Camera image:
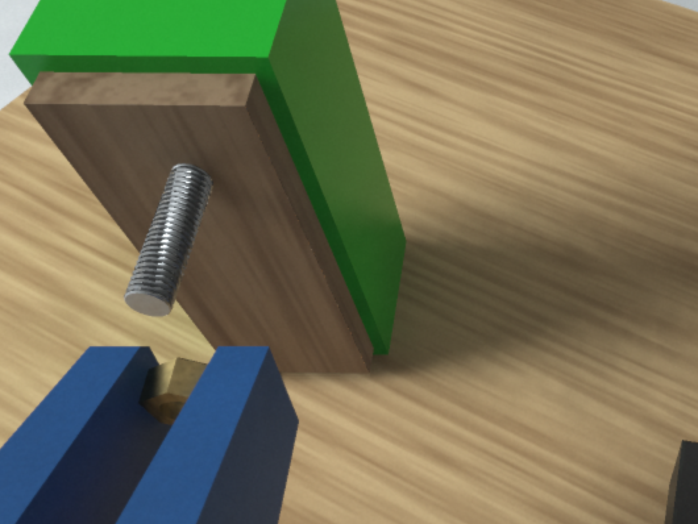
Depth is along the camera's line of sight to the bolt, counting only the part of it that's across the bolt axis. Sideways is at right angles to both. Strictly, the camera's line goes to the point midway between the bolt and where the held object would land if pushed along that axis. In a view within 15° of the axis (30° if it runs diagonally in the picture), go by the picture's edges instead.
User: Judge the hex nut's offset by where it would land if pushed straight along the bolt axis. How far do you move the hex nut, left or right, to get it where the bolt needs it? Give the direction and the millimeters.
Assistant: 8.1 mm left
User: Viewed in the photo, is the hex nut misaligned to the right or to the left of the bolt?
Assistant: Right
